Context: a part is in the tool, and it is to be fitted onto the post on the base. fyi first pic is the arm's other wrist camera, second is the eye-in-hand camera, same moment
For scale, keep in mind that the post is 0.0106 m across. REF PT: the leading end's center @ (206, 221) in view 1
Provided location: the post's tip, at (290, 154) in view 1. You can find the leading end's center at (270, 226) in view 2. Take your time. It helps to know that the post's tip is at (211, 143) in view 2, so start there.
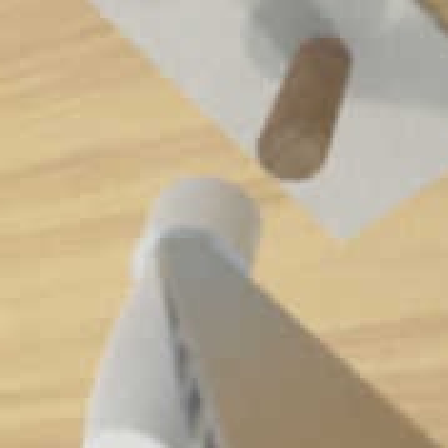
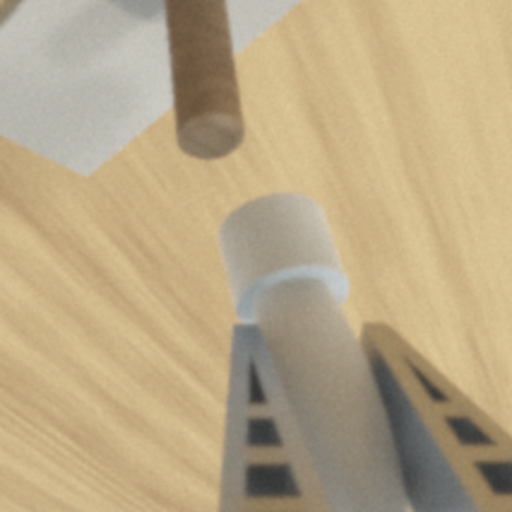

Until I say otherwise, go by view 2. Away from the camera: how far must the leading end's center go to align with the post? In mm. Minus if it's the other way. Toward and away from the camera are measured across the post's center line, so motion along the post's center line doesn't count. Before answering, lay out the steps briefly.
View 2: leading end at (270, 226), post at (211, 143)
View 1: leading end at (206, 221), post at (290, 154)
Let g be the gap along the axis, d the offset away from view 2's camera, and s the offset to the right in view 2
s ≈ 7.2 mm
In view 2 it looks 14.0 mm out along the axis: 0.76 g + 0.65 d - 0.02 s = 14.0
In view 1 it looks -8.4 mm across the axis (right is positive): -0.94 d + 0.34 s = -8.4
Solving: g = 8.7 mm, d = 11.5 mm
Final answer: -11.5
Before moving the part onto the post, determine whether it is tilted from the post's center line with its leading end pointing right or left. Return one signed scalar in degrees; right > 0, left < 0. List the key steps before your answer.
Leading end at (270, 226)
30 mm back along its center line: (321, 397)
If it were straight, that would be at (297, 403)
The difference has a component of 24.8 px right
At about 7.4 px/mm, that's 24.8 / 7.4 = 3.4 mm
Its rear end leans asin(3.4 / 30) = 7° that way, so its leading end points left
Final answer: -7
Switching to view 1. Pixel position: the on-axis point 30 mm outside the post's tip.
(257, 248)
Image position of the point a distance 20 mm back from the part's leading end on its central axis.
(182, 301)
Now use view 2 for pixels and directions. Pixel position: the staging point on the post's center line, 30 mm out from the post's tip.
(231, 313)
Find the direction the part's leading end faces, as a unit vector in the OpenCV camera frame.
[-0.12, -0.78, 0.61]
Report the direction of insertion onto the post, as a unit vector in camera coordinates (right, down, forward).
[-0.01, -0.82, 0.58]
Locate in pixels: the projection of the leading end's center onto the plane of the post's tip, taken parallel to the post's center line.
(263, 182)
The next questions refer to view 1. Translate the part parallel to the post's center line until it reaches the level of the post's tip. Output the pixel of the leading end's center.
(218, 196)
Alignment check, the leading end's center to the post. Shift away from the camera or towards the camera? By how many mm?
11.1 mm towards
